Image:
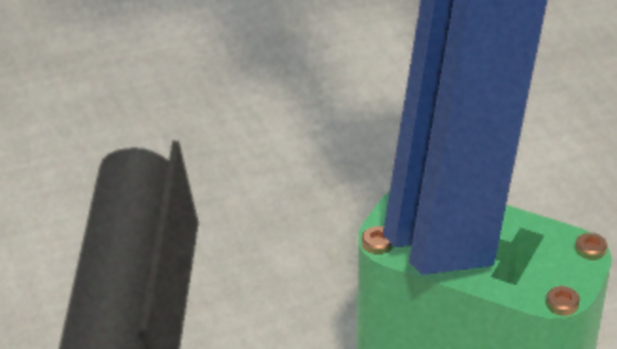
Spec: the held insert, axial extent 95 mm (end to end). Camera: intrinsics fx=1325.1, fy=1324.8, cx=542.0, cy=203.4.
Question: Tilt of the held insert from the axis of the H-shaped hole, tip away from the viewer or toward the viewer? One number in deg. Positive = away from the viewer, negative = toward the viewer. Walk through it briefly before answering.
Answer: Tip at (437, 251)
50 mm back along its center line: (480, 13)
If it were straight, that would be at (451, 41)
The difference has a component of 39.7 px away from the viewer
At about 3.0 px/mm, that's 39.7 / 3.0 = 13.2 mm
Its top leans asin(13.2 / 50) = 15° that way, so its tip points toward the viewer
Answer: -15

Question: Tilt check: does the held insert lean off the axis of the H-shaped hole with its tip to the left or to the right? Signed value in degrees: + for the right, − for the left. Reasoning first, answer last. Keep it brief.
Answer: Tip at (437, 251)
50 mm back along its center line: (480, 13)
If it were straight, that would be at (451, 41)
The difference has a component of 25.9 px to the right
At about 5.57 px/mm, that's 25.9 / 5.57 = 4.6 mm
Its top leans asin(4.6 / 50) = 5° that way, so its tip points to the left
Answer: -5

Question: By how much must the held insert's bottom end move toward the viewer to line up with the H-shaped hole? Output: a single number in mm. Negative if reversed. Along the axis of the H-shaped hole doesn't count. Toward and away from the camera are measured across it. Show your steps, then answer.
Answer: Tip at (437, 251), H-shaped hole at (492, 247)
Gap along the axis ≈ 3.2 mm
Pushed straight in, it lands at (436, 263)
Its miss has a component of 20.8 px toward the viewer
Scale that way ≈ 3.31 px/mm
Offset = 20.8 / 3.31 = 6.3 mm
Answer: -6.3

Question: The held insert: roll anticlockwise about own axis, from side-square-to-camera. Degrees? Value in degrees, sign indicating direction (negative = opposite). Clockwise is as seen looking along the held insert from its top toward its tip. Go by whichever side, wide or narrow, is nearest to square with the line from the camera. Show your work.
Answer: Across its tip, its midline runs from (403, 255) to (471, 248)
Square to the camera, that would run from (398, 244) to (476, 258)
So it's rolled about 34° anticlockwise
Answer: 34

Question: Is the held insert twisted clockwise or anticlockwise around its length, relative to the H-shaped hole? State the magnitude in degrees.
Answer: 39° clockwise

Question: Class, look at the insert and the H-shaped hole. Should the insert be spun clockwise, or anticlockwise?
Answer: anticlockwise

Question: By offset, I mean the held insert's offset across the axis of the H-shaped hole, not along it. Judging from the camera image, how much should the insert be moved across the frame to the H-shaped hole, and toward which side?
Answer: 11.0 mm toward the right

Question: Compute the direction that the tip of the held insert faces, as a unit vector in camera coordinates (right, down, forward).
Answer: [-0.19, 0.89, 0.40]

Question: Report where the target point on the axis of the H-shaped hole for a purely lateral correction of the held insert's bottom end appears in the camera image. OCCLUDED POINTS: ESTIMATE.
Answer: (493, 235)
